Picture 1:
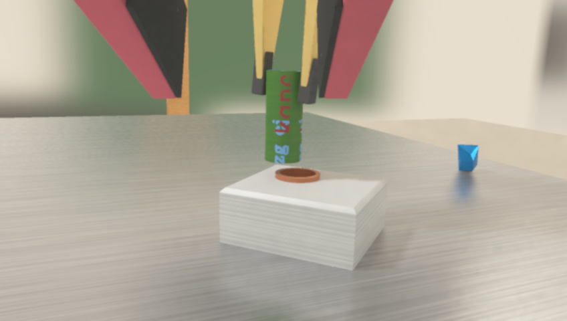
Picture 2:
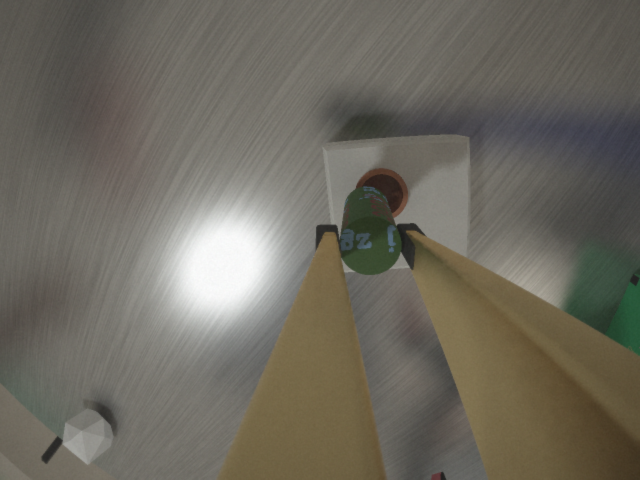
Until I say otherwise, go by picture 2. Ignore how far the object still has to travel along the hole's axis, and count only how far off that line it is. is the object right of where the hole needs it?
no

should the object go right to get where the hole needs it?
yes

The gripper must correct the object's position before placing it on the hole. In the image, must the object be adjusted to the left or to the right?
To the right

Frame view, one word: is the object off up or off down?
down

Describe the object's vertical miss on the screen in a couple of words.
Too far down

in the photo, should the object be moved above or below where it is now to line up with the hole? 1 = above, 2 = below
1
